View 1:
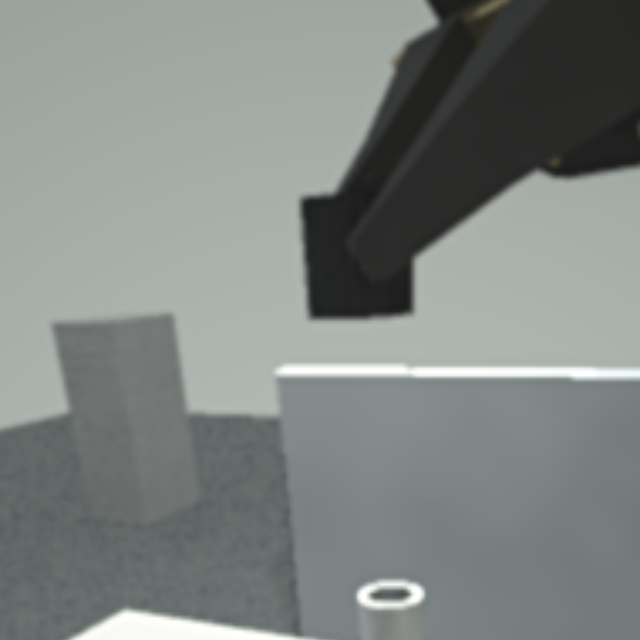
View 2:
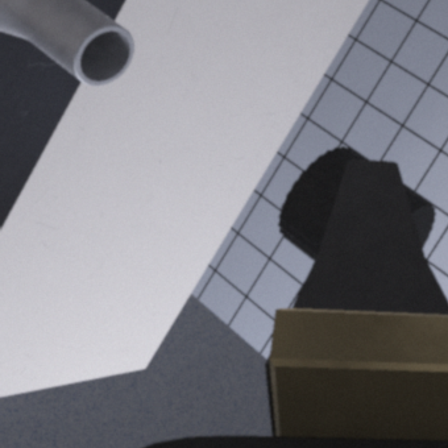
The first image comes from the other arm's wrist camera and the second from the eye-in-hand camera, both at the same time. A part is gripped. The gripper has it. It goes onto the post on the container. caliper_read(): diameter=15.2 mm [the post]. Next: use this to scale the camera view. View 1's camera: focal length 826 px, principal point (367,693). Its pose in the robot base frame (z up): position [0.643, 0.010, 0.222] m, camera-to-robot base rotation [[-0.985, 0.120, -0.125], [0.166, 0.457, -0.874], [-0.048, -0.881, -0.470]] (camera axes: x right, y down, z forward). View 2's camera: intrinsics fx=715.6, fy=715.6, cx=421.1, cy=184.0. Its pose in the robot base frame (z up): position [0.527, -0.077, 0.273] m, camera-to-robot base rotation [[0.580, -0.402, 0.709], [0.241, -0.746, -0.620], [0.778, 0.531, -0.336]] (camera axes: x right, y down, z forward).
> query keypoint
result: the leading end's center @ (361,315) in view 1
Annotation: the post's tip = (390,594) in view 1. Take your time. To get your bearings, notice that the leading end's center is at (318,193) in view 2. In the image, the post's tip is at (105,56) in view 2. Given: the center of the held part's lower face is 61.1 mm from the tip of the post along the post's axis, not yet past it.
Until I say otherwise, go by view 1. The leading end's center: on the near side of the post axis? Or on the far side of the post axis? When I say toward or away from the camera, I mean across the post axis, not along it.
Near side
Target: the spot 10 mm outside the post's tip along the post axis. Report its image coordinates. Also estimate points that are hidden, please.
(388,554)
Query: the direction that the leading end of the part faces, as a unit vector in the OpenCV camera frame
[0.05, 0.88, 0.47]
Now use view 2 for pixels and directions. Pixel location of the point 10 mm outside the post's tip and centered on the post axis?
(134,78)
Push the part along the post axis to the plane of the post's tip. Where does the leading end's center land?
(121,49)
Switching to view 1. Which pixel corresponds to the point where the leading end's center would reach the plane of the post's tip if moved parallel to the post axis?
(374,597)
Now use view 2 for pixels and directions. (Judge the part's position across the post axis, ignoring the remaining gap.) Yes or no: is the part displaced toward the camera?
No
